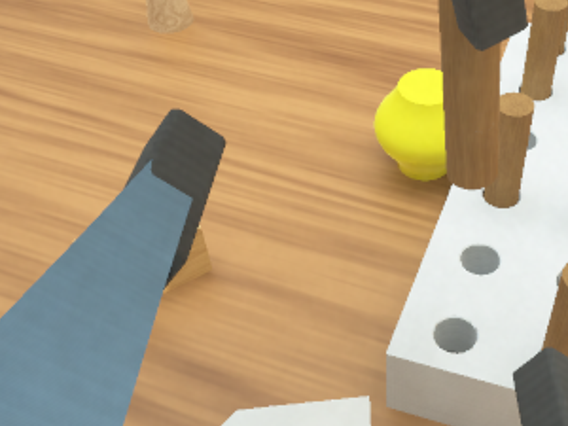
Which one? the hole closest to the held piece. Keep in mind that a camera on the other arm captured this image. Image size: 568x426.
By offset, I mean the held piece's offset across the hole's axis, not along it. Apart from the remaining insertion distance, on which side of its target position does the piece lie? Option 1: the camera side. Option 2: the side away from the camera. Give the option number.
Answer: 2
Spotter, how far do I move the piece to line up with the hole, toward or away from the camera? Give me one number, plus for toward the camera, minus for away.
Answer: +1.1 mm
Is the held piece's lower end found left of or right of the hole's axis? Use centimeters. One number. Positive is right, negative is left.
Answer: -0.03
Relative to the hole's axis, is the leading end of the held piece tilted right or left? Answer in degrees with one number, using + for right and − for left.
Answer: 5
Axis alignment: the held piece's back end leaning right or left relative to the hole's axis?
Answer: left
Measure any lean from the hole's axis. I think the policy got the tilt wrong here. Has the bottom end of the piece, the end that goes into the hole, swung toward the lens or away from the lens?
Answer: away
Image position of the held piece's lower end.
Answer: (472, 171)
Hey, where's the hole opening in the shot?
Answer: (455, 334)
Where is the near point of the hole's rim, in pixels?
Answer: (453, 352)
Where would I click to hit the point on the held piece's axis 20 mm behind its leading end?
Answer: (471, 106)
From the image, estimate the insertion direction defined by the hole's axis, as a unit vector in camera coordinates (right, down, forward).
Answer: [0.00, 0.66, 0.75]
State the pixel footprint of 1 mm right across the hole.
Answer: 3.3
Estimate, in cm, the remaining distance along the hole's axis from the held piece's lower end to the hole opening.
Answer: 6.60 cm
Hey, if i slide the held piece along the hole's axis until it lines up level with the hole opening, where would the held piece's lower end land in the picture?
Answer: (454, 331)
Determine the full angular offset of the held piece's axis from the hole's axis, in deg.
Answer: 5
